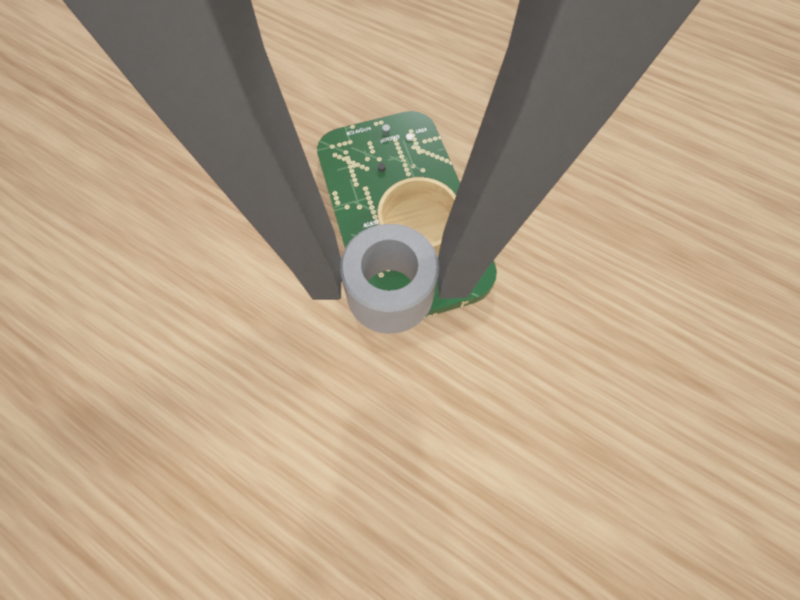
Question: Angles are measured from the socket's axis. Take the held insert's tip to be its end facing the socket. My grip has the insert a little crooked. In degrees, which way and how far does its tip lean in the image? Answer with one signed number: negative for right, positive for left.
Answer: 2°
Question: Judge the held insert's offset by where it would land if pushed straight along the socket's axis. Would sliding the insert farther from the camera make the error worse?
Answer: No
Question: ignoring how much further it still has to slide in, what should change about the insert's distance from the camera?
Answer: make it farther
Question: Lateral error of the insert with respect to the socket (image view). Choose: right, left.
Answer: Left
